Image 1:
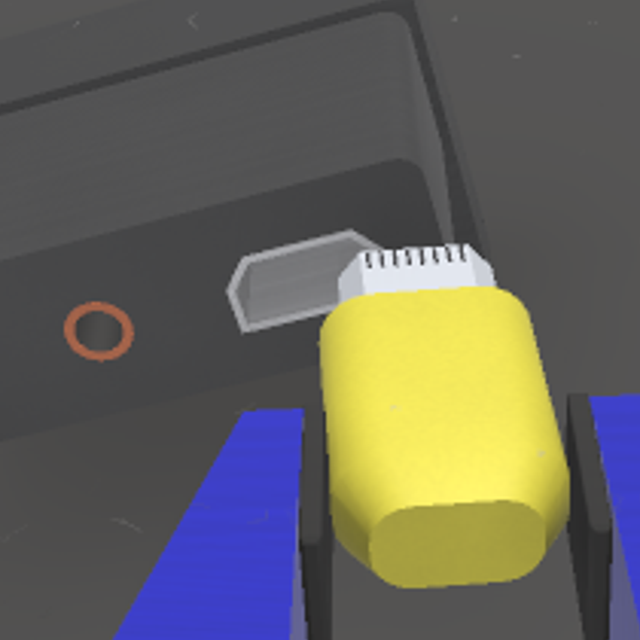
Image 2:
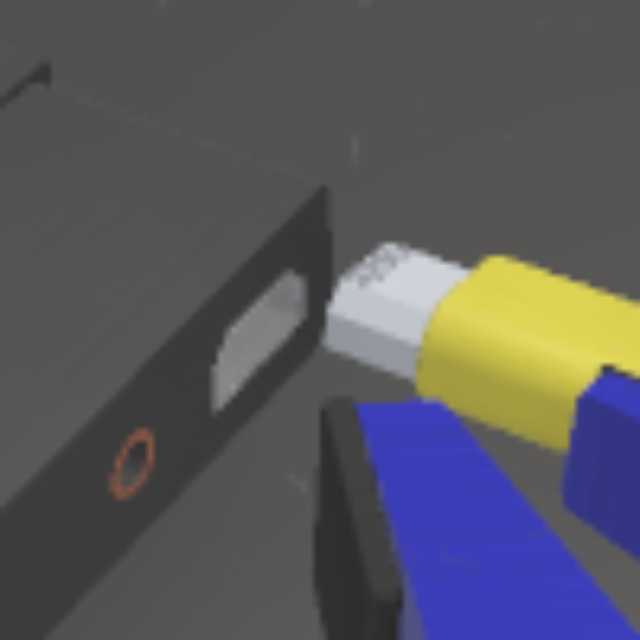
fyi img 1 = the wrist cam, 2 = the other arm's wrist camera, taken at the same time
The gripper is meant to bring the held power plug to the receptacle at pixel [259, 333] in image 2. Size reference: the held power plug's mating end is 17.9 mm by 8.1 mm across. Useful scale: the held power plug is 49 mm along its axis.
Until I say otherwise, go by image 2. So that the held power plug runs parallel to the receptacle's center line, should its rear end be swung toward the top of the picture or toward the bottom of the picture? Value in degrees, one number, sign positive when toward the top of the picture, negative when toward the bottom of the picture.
-1.0
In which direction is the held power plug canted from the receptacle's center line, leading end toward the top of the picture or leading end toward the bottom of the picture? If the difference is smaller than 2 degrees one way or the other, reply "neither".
neither
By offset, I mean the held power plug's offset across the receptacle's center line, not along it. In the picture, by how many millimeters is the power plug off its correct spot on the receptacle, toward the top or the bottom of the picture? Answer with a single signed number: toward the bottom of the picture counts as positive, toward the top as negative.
-10 mm
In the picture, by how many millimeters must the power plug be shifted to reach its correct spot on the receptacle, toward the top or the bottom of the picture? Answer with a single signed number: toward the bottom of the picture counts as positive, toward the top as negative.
+10 mm
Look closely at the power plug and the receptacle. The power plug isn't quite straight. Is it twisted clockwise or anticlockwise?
clockwise
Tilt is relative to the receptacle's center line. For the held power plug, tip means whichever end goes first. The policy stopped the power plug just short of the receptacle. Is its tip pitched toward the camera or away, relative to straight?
Its tip is pitched toward the camera.
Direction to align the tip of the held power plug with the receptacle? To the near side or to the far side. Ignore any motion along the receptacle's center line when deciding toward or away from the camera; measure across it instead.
Near side
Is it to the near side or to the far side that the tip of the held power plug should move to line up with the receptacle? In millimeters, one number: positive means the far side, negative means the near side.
-9
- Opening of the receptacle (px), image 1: (308, 279)
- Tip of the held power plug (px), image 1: (414, 277)
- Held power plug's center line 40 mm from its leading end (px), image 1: (448, 486)
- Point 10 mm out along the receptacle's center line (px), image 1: (308, 323)
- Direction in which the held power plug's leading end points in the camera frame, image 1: [-0.05, -0.57, 0.82]
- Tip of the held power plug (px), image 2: (359, 288)
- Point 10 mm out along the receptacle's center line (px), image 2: (329, 361)
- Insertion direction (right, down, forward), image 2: [-0.77, -0.35, 0.54]
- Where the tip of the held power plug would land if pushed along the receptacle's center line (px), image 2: (315, 271)
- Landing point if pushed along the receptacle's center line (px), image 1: (412, 249)
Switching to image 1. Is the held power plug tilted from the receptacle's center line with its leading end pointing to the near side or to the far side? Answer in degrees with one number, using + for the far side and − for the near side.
-0.1
